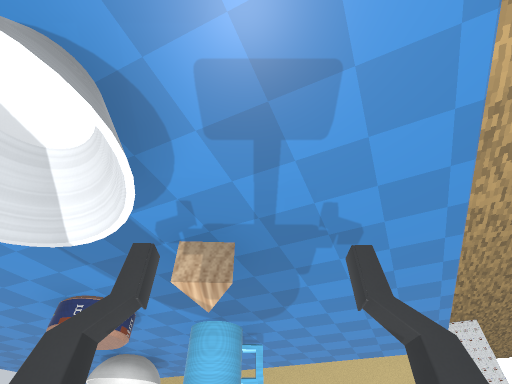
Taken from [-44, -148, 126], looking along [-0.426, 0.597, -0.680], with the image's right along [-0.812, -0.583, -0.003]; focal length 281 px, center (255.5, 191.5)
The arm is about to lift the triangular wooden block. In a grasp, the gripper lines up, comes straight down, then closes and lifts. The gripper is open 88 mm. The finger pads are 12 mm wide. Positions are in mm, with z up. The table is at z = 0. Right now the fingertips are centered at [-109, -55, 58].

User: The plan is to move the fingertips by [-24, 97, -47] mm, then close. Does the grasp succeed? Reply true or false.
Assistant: true

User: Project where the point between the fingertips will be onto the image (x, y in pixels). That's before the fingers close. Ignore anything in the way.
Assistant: [209, 260]

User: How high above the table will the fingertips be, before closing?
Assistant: 11 mm

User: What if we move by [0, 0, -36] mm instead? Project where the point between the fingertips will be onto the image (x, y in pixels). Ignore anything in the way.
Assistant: [253, 193]

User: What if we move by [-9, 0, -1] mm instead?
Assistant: [268, 255]

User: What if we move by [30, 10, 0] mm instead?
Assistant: [183, 239]

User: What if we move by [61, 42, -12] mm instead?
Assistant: [101, 228]

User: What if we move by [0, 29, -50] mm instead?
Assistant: [228, 201]

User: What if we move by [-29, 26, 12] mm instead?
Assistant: [269, 309]

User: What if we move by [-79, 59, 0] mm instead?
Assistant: [295, 321]

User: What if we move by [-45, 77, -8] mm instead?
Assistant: [242, 305]
